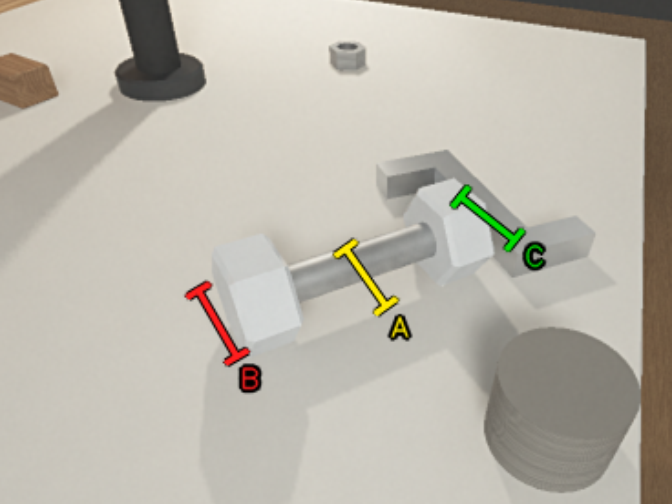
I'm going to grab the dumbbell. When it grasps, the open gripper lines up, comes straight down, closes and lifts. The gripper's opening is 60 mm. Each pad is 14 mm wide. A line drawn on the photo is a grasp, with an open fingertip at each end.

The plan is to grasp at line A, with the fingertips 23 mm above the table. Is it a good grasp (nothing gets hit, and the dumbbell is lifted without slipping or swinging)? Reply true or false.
true
